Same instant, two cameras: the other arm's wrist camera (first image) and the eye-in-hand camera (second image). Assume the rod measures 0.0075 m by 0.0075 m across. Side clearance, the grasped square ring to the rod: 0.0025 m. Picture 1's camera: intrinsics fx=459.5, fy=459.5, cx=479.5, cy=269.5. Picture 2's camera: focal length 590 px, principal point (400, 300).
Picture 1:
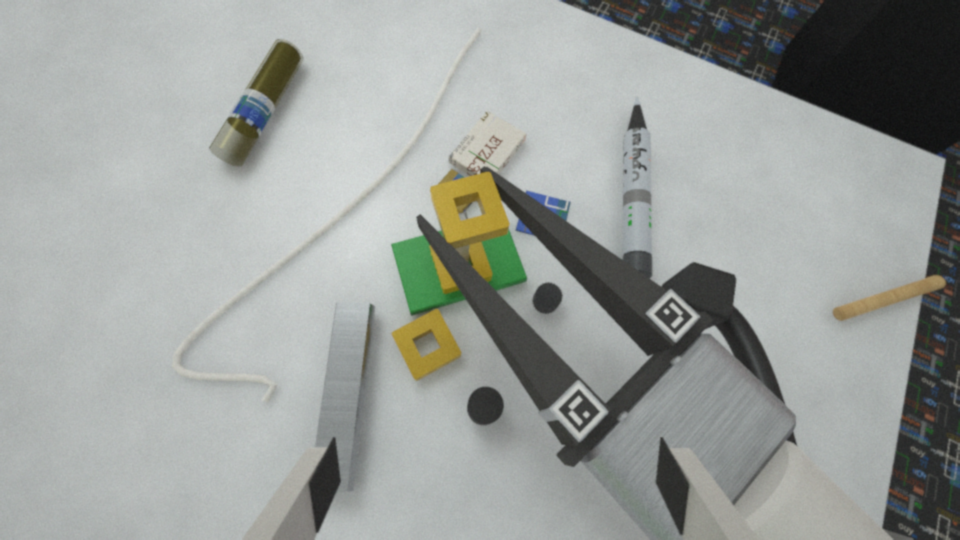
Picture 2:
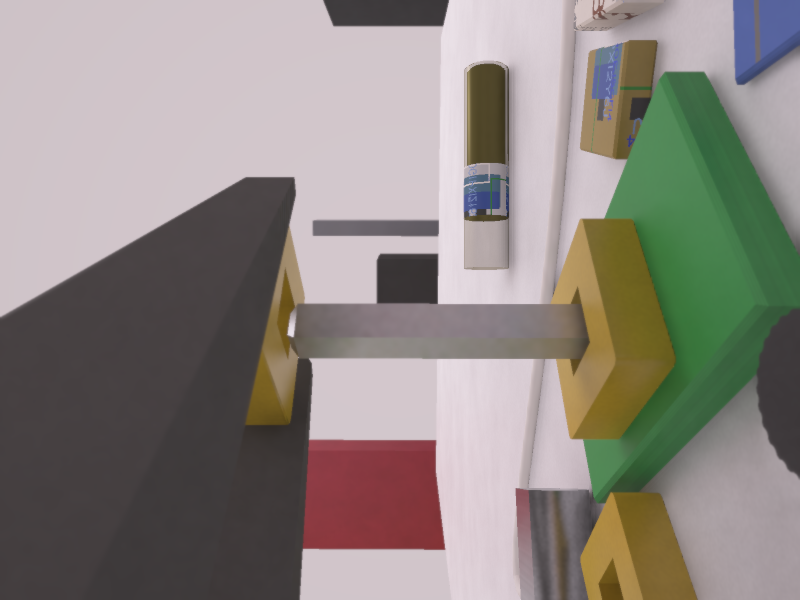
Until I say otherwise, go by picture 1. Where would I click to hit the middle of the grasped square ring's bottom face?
(468, 215)
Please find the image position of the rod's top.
(461, 219)
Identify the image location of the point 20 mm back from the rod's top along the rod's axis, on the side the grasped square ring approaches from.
(461, 199)
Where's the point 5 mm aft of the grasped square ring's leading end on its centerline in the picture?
(469, 210)
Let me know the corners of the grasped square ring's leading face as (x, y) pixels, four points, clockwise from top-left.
(430, 196), (488, 181), (508, 234), (447, 251)
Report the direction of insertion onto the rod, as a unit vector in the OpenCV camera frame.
[-0.04, 0.35, 0.94]
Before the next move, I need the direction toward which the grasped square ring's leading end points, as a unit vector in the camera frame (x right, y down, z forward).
[-0.05, 0.34, 0.94]
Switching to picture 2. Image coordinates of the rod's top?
(291, 331)
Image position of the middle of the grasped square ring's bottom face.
(286, 314)
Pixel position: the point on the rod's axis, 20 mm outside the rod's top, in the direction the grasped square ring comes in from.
(185, 330)
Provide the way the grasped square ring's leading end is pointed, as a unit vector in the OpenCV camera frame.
[1.00, 0.00, 0.00]
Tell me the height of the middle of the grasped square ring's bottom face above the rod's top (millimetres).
0.2 mm
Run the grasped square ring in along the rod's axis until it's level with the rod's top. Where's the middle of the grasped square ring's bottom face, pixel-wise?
(287, 314)
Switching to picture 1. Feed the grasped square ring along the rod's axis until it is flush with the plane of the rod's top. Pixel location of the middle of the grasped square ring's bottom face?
(468, 215)
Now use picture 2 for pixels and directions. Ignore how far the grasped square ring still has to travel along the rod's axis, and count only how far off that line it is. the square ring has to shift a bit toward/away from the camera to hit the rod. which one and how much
away, 3.1 mm
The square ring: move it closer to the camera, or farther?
Farther
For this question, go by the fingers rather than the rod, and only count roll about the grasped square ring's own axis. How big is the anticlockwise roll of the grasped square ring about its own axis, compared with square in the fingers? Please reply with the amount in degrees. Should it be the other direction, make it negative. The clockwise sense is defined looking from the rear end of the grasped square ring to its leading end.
-23.9
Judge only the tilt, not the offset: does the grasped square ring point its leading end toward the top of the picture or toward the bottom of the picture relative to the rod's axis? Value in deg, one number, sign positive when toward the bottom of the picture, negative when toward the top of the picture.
-0.1
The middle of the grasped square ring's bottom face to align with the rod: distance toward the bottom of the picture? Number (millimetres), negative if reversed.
3.1
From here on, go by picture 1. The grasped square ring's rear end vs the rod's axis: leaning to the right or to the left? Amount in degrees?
Right, 0.3°
